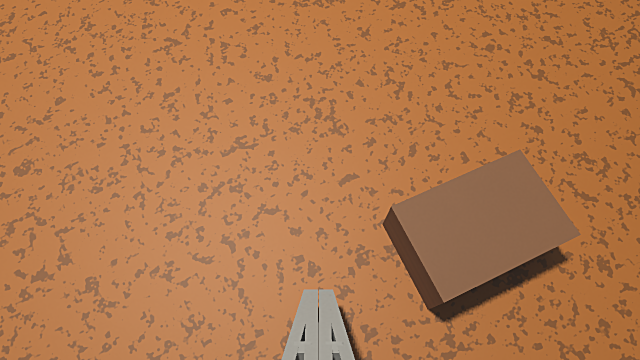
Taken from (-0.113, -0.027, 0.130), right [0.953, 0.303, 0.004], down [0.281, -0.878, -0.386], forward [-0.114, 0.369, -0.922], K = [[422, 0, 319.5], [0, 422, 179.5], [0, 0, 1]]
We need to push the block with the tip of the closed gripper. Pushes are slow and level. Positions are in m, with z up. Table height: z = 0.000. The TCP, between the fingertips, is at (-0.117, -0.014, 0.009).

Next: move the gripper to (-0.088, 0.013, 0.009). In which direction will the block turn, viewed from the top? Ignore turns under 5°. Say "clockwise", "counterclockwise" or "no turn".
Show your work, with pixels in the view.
The push goes from (318, 302) to (442, 243).
In the view, it goes mostly right.
The center of mass is at (474, 229).
The push's line passes through the center of mass.
Pushing right, through the center of mass, slides it with almost no turn.
Answer: no turn
